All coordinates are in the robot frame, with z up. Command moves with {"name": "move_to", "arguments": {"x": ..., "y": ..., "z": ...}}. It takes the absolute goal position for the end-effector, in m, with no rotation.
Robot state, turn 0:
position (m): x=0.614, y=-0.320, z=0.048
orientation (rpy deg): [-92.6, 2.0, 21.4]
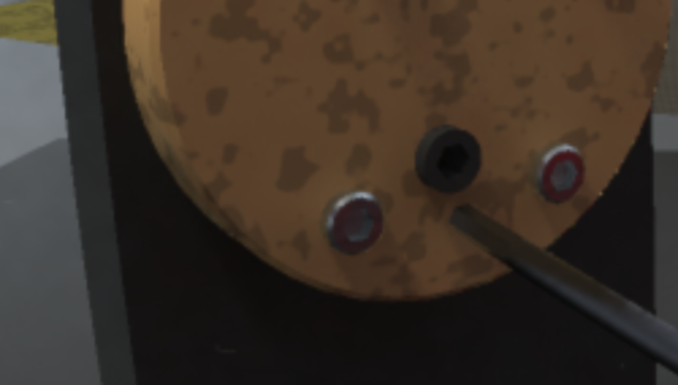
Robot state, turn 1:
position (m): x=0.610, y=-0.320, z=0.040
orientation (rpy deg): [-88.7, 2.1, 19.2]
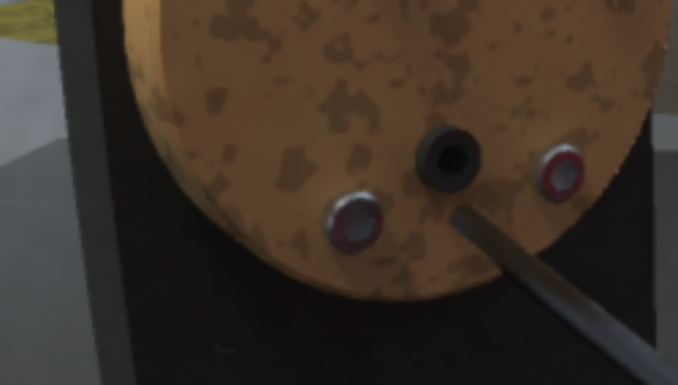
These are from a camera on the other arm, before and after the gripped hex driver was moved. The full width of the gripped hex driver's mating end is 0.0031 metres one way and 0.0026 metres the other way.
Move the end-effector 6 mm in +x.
{"name": "move_to", "arguments": {"x": 0.616, "y": -0.320, "z": 0.040}}

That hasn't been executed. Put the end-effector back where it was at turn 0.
{"name": "move_to", "arguments": {"x": 0.614, "y": -0.320, "z": 0.048}}
